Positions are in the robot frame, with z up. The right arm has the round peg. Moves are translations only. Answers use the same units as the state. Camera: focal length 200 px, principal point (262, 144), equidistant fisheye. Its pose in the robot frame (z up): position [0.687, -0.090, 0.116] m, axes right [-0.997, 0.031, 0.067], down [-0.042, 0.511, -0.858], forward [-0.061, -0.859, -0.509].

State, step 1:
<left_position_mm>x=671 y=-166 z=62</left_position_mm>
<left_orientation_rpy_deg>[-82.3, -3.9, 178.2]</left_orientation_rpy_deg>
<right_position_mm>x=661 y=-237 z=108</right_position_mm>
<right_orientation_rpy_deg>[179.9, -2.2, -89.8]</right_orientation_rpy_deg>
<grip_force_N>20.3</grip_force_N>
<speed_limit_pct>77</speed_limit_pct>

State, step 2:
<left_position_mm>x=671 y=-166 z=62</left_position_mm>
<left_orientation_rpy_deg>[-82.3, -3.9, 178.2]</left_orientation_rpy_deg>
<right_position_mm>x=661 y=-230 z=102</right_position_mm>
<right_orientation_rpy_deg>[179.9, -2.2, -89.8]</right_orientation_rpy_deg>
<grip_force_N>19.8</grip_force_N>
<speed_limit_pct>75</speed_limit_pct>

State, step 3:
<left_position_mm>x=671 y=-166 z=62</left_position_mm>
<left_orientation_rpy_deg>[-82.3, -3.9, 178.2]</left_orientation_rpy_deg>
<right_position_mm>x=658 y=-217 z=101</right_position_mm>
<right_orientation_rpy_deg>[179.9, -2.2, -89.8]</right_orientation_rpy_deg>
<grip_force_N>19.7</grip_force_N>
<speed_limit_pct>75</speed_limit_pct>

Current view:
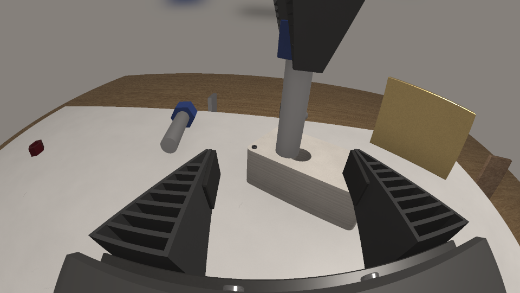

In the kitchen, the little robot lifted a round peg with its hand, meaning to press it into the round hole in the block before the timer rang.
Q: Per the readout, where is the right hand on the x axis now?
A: 658 mm
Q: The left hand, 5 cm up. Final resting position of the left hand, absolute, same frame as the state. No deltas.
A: x=671 y=-166 z=112
